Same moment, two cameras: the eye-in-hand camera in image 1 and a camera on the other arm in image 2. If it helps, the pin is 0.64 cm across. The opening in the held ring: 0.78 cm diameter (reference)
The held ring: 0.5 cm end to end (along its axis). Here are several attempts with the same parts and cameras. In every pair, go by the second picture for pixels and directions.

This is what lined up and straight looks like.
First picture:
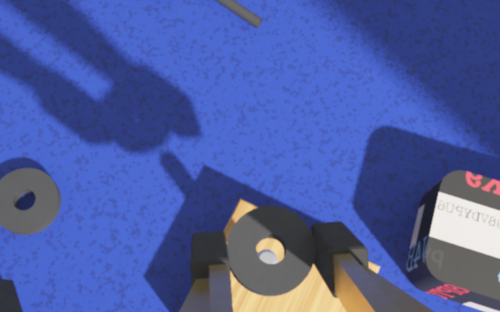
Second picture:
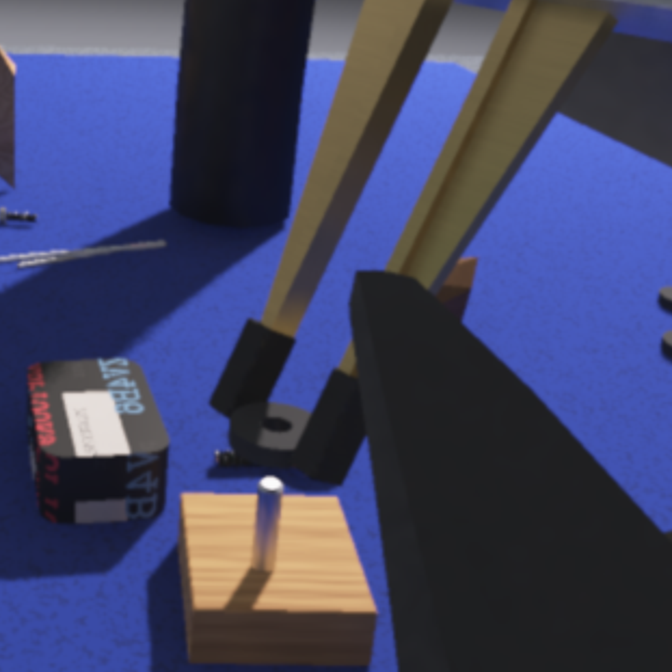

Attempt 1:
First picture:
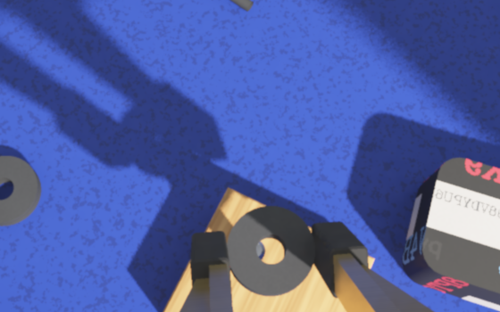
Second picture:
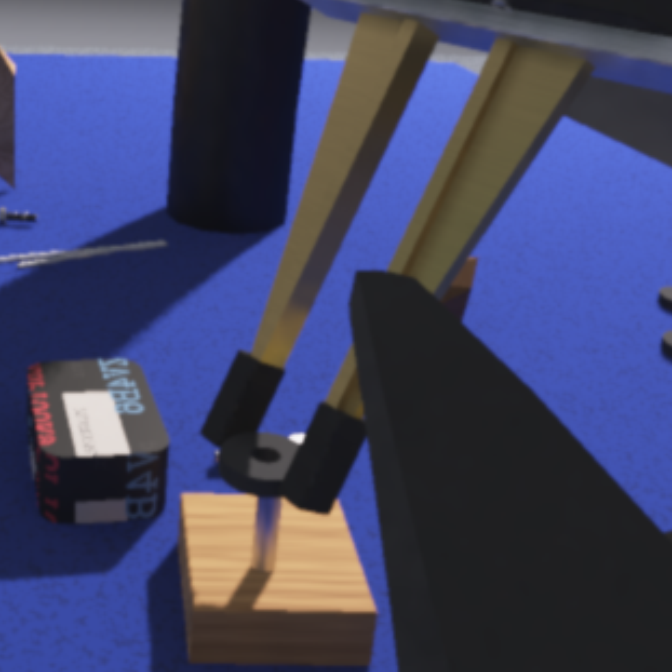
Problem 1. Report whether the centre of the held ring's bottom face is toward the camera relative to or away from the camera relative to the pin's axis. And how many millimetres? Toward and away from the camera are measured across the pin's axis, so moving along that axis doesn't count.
away, 3.8 mm
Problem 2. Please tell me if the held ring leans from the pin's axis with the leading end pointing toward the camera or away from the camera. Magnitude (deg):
0 deg
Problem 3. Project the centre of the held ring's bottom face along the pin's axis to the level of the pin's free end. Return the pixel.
(264, 474)
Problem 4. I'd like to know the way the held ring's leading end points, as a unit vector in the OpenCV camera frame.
[-0.05, 0.94, 0.33]

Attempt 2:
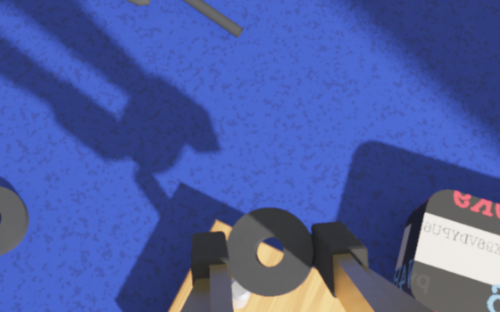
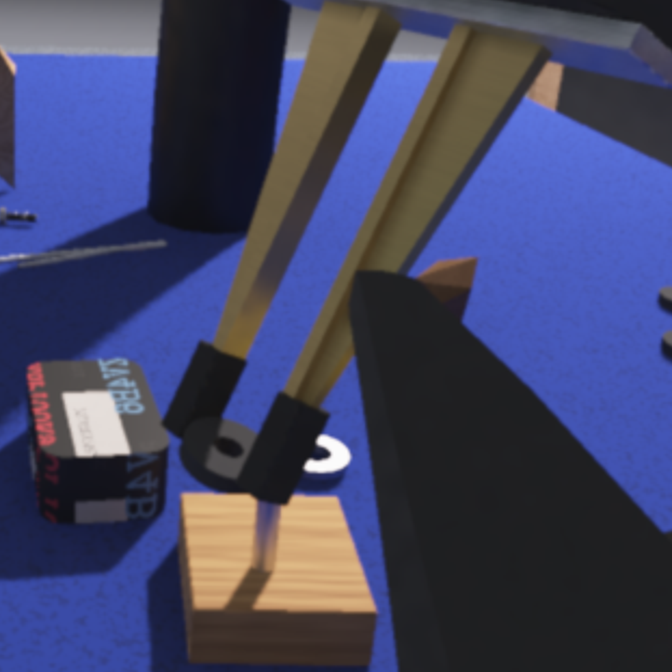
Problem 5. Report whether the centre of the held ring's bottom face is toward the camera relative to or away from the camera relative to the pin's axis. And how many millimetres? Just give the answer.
away, 1.7 mm
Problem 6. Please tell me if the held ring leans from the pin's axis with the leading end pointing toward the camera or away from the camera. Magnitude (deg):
away, 7 deg
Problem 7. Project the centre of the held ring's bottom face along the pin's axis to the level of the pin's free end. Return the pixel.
(221, 474)
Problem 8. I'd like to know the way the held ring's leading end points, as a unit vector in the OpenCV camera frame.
[-0.25, 0.85, 0.45]

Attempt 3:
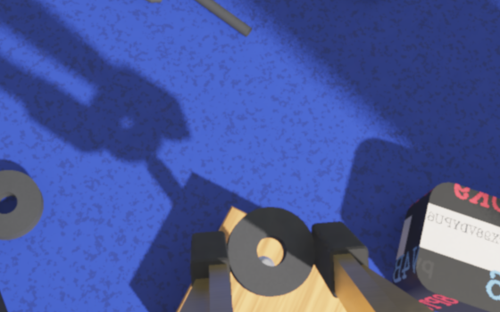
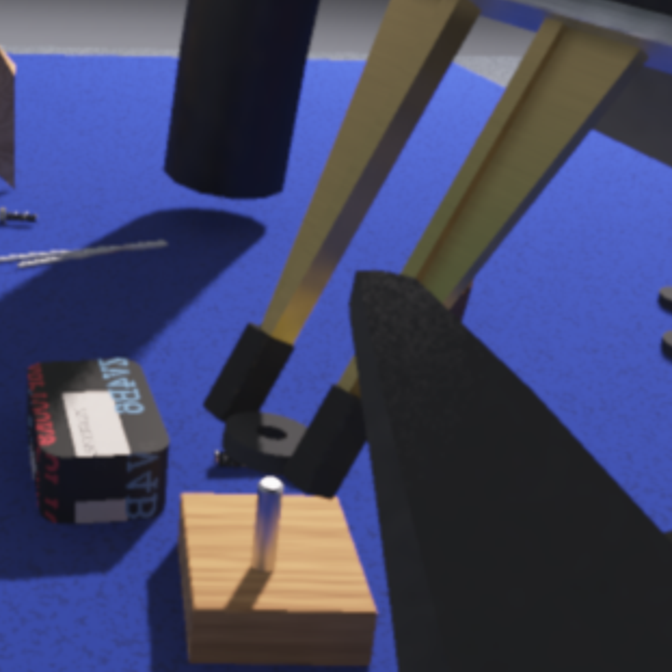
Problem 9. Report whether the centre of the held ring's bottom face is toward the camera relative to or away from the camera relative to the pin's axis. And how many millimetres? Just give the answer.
toward, 1.3 mm
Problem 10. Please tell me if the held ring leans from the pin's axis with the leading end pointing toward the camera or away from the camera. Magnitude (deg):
toward, 4 deg
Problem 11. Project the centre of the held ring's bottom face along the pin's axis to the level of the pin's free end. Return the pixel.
(264, 485)
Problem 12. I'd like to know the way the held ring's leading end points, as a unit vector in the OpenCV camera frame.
[-0.15, 0.95, 0.27]

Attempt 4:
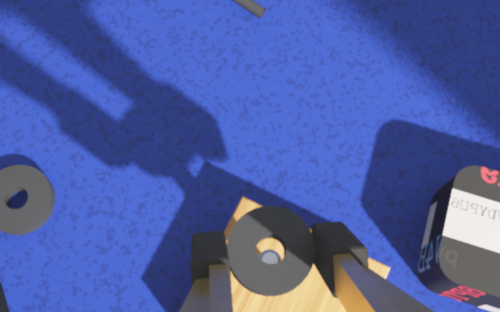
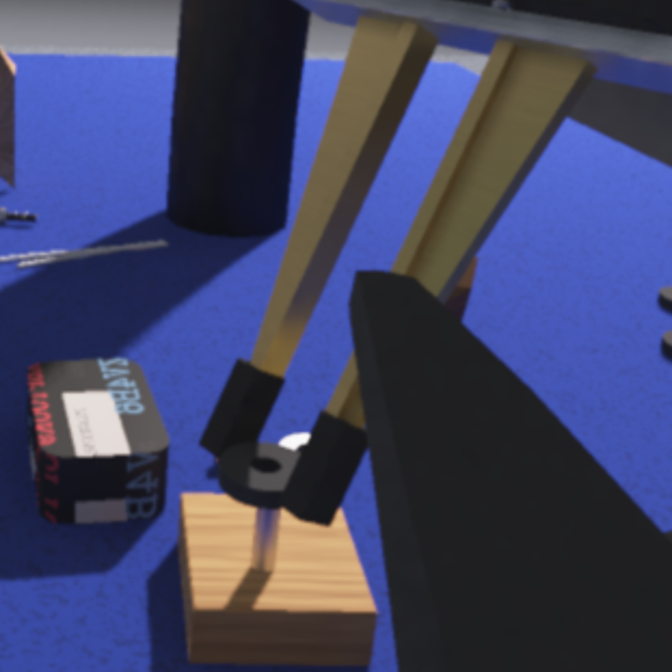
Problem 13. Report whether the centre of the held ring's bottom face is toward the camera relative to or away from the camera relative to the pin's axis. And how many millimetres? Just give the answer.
toward, 1.3 mm
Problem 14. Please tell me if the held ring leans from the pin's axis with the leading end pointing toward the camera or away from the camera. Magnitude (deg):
toward, 1 deg
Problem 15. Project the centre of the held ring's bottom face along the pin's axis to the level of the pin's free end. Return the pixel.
(264, 485)
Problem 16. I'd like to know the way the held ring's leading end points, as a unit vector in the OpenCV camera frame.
[-0.04, 0.94, 0.32]
